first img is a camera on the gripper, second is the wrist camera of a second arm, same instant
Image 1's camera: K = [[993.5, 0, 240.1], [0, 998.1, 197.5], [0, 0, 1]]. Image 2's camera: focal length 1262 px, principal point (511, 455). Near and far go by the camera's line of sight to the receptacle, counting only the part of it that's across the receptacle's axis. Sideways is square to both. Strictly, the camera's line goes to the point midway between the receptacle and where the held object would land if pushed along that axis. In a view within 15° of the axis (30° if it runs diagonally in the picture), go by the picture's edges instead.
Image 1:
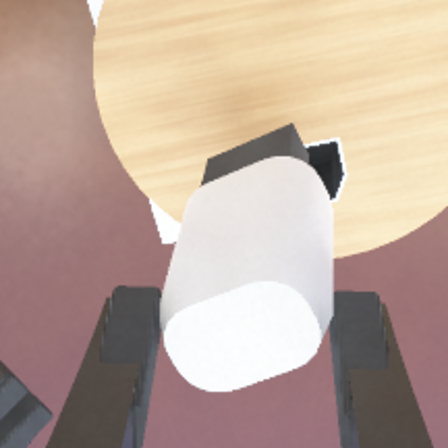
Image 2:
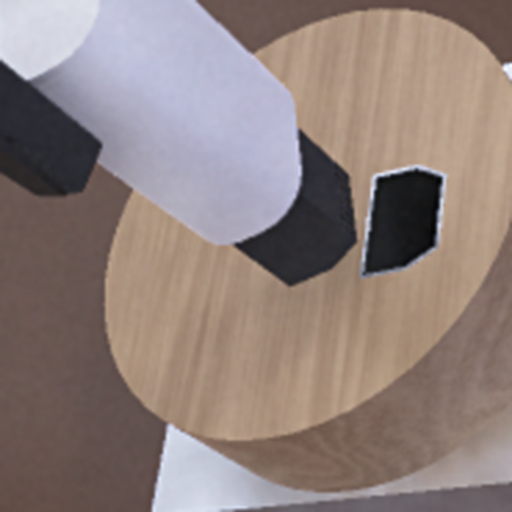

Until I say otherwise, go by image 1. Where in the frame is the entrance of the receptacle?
(298, 177)

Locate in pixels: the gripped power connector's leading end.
(263, 167)

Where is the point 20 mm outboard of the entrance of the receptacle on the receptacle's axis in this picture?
(302, 232)

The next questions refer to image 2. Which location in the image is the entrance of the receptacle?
(404, 218)

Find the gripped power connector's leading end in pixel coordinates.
(319, 224)

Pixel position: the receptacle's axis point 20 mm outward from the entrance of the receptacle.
(324, 135)

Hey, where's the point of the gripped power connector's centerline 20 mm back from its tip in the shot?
(226, 146)

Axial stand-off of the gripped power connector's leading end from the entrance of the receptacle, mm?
9 mm

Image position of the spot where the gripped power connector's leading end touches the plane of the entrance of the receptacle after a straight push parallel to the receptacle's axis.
(354, 256)

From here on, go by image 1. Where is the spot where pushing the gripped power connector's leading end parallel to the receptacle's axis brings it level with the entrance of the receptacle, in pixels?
(264, 146)

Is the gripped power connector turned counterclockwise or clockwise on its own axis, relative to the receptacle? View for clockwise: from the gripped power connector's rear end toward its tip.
counterclockwise

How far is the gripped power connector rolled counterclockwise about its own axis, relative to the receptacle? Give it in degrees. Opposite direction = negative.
13

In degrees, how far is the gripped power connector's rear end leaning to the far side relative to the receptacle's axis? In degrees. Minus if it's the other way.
0

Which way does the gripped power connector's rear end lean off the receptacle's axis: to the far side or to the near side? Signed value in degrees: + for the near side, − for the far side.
0

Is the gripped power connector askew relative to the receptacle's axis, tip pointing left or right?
right

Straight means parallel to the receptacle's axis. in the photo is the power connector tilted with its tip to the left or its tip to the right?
right

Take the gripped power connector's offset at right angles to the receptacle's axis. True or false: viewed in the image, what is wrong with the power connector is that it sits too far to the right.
False

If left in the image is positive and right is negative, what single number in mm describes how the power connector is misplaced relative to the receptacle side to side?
+6 mm

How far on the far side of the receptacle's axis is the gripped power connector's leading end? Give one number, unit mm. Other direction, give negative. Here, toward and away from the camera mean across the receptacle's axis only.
-6

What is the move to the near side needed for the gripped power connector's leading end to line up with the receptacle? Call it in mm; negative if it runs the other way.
-6

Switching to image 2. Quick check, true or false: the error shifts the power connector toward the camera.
False

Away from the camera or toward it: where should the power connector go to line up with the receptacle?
Toward it
